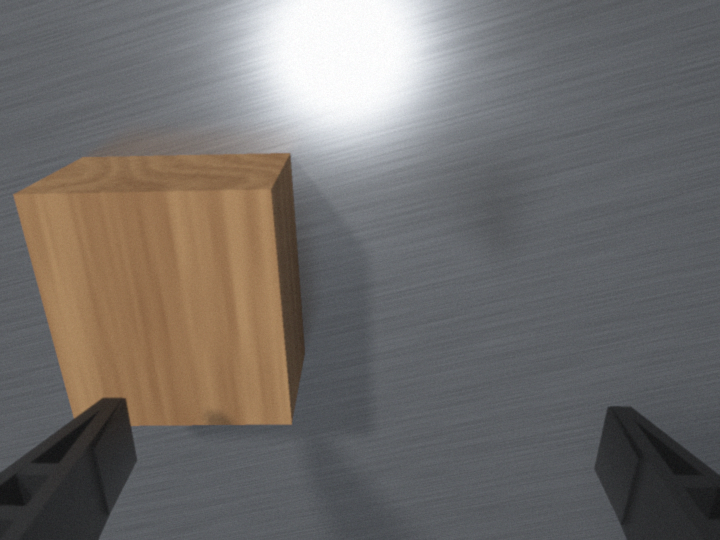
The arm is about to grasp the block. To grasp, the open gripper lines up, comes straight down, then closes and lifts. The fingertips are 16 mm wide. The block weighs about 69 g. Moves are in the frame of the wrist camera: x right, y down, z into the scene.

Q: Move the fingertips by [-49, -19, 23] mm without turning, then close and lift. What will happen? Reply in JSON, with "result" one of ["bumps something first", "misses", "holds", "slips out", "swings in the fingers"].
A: {"result": "holds"}
